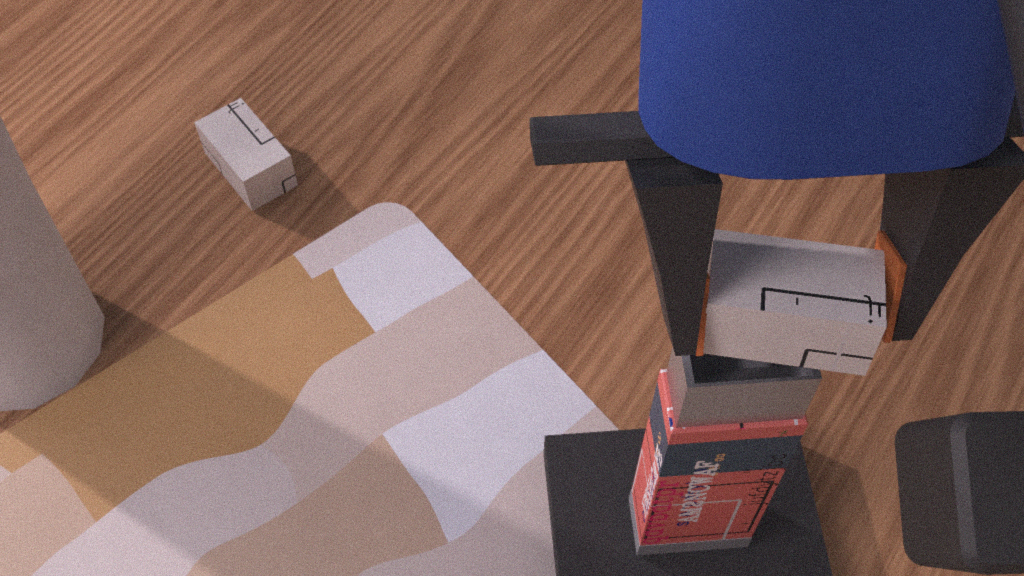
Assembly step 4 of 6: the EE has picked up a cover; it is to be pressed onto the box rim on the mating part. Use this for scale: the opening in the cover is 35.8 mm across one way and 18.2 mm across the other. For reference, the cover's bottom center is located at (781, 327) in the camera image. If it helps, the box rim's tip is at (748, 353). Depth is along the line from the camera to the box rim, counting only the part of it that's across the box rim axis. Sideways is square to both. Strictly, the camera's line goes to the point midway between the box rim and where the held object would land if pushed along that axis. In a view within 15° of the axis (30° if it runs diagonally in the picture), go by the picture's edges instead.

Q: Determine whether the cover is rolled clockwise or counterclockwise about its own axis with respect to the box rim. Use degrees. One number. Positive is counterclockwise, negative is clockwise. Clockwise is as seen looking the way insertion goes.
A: -15
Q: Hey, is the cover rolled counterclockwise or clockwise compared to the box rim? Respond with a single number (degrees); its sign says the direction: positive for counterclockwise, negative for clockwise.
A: -15
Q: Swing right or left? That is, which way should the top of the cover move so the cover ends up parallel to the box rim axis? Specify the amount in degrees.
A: right, 3 degrees
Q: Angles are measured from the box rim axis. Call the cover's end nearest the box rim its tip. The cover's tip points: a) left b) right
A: b
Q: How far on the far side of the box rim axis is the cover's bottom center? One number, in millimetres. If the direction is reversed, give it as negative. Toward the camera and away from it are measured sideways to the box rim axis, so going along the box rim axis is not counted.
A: +3.1
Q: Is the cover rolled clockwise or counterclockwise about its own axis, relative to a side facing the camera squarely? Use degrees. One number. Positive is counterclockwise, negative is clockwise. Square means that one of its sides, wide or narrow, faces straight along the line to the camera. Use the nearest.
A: +12
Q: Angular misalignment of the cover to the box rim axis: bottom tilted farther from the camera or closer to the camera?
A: closer
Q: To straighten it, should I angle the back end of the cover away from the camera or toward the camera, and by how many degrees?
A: Toward the camera, 4 degrees
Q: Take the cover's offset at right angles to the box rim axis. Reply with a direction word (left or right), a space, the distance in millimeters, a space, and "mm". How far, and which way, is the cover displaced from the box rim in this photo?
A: right 5.3 mm
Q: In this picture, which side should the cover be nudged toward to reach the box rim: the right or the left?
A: It should be nudged toward the left.
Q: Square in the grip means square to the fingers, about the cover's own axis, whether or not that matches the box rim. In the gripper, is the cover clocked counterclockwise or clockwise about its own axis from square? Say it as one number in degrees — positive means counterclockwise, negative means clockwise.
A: -15
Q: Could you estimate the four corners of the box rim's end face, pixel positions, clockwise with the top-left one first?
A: (676, 330), (807, 321), (822, 378), (687, 387)
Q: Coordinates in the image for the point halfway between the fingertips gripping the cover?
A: (785, 331)
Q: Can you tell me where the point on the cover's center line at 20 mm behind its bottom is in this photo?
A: (797, 277)
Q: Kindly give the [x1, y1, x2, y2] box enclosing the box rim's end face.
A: [676, 321, 822, 387]
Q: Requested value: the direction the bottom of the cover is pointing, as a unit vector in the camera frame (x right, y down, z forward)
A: [0.01, 0.61, 0.80]
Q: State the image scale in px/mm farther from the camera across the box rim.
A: 3.3
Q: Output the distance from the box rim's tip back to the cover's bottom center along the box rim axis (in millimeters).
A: 12.4 mm
